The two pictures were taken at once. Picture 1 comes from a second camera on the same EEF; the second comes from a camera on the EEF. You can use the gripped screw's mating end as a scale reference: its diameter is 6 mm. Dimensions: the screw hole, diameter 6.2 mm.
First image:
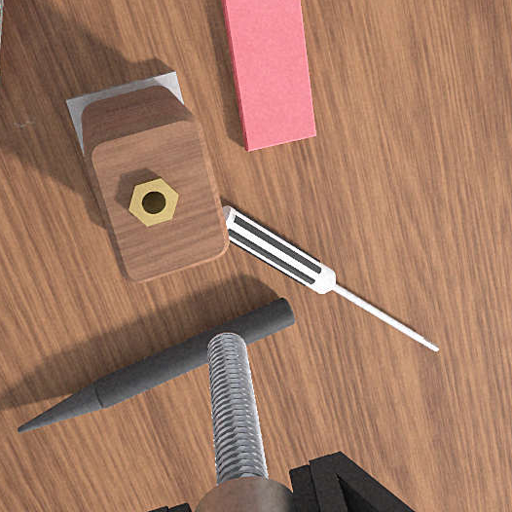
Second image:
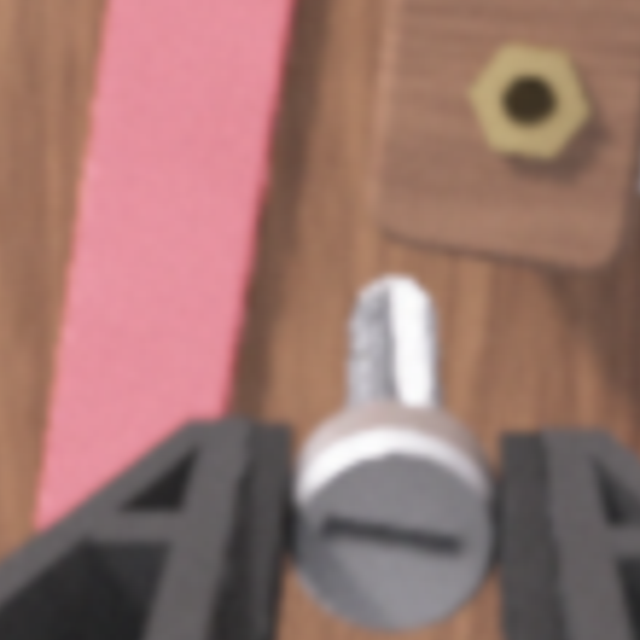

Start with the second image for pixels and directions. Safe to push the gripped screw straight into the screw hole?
Not yet. Tilt the gripped screw's tail end 10 degrees left, pivoting on its tip. Shift the gripped screw 2.4 mm right. Then guide it straight in.
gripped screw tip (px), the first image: (226, 347)
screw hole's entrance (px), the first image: (154, 202)
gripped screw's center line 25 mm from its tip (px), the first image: (243, 488)
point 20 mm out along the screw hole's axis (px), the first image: (165, 231)
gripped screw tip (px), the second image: (394, 318)
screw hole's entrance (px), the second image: (529, 101)
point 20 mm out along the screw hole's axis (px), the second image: (507, 148)
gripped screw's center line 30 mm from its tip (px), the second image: (394, 507)
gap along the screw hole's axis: 68.8 mm
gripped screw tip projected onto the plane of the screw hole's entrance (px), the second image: (507, 99)
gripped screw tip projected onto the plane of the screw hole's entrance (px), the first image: (162, 199)
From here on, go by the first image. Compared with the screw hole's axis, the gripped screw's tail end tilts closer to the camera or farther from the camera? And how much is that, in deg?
farther, 1 degree
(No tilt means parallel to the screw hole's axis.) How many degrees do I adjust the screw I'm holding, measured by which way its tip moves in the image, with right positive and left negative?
-10°
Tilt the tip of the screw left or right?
Left
